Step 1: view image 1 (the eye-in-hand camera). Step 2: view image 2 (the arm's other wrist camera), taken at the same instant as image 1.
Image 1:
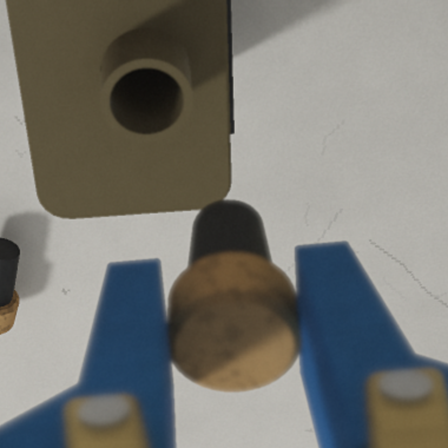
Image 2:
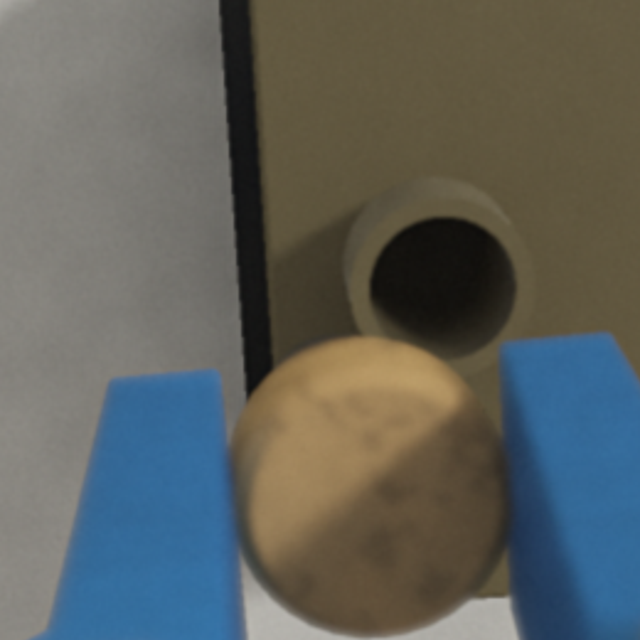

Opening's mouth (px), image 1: [146, 101]
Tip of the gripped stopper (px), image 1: [227, 229]
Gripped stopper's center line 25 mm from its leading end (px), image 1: [234, 348]
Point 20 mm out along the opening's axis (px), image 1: [149, 163]
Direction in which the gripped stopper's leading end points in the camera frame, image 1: [0.03, -0.61, 0.79]
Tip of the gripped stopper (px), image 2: [336, 405]
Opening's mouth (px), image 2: [442, 289]
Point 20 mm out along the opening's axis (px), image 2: [465, 339]
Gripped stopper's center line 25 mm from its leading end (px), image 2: [376, 508]
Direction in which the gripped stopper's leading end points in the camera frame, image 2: [-0.03, -0.24, 0.97]
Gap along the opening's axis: 38.8 mm
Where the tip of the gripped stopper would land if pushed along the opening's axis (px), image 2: [317, 295]
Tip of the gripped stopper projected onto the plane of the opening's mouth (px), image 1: [209, 97]

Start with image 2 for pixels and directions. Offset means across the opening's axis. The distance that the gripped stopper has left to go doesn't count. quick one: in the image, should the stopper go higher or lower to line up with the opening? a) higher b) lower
a

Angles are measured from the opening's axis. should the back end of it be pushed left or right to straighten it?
left

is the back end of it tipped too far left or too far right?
right

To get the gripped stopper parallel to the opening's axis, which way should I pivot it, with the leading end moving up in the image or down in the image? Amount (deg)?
0 degrees

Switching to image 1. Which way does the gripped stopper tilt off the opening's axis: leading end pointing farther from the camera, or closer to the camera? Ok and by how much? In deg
0 degrees
